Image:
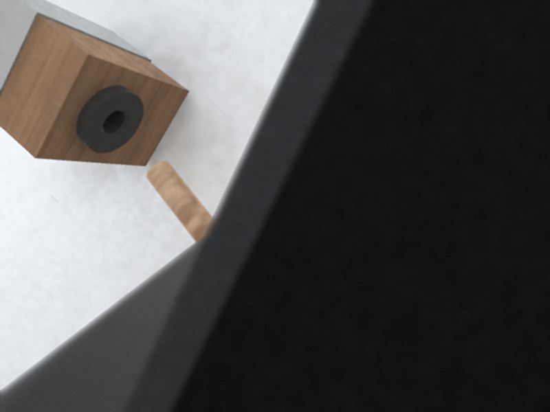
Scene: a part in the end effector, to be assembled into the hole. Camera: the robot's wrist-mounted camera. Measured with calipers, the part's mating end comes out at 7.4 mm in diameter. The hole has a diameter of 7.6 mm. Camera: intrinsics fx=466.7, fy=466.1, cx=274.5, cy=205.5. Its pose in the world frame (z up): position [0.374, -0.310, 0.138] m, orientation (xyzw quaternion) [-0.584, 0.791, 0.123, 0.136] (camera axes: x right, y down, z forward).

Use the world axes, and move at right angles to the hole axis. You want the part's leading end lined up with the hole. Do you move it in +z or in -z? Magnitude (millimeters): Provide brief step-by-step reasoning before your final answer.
Move down in the image ≈ -2.6 mm, along [-0.56, 0.75, 0.34]
Move away from the camera ≈ -1.8 mm, along [-0.20, 0.27, -0.94]
z: -2.6 × 0.34 + -1.8 × -0.94 = 0.8 mm
Answer: 0.8 mm +z

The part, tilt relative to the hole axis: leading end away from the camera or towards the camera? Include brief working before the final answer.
If it were straight, the part would be seen about 61° from end-on
It's seen about 59° from end-on
Its back end leans 61 - 59 = 2° towards the camera, so its leading end points away from the camera
Answer: away

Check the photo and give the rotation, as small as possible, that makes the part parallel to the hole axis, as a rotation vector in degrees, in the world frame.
[4, -5, 9]

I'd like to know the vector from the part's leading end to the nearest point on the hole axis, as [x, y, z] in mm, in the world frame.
[1.8, -2.5, 0.8]

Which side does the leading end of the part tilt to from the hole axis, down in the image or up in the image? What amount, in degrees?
11° up

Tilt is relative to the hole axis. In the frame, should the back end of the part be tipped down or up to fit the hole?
up

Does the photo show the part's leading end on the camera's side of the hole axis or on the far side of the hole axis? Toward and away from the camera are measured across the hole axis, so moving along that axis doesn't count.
far side

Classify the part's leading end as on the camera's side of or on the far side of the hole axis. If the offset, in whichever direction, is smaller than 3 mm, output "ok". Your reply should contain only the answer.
ok

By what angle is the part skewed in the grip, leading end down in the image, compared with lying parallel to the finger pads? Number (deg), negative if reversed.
-17

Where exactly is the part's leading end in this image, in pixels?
(158, 171)

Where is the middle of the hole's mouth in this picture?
(115, 123)

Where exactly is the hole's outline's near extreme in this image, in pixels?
(109, 118)

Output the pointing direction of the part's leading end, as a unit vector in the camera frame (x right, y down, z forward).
[-0.62, -0.71, 0.33]

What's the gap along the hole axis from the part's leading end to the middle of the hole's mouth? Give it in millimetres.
18.7 mm

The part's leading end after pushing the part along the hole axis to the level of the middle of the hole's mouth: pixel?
(112, 133)
